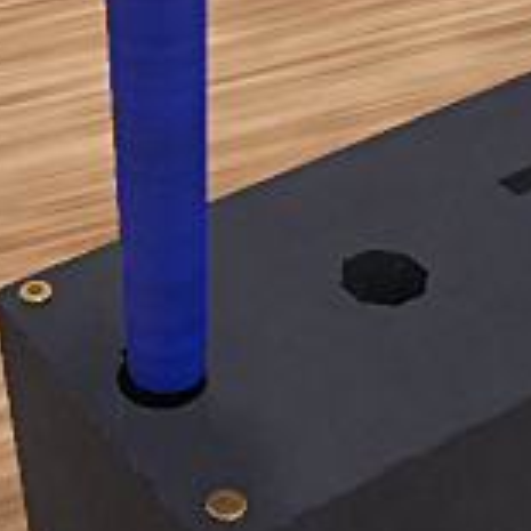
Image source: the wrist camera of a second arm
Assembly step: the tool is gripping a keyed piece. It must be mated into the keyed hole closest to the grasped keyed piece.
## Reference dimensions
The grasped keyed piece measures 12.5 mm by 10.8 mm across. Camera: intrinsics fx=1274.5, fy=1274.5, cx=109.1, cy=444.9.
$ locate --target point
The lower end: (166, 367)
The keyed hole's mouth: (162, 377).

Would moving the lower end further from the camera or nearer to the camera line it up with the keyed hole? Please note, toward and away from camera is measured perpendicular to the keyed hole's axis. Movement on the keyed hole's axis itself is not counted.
Nearer

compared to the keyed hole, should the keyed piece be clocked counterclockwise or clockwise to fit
counterclockwise

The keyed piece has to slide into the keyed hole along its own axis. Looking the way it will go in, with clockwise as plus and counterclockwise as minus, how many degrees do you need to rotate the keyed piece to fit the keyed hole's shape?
-6°
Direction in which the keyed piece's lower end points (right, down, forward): [0.05, 0.69, 0.72]
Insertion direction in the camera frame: [0.05, 0.69, 0.72]

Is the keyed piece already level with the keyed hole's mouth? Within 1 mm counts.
Yes
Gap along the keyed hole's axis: 0.2 mm
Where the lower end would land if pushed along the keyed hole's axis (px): (166, 368)
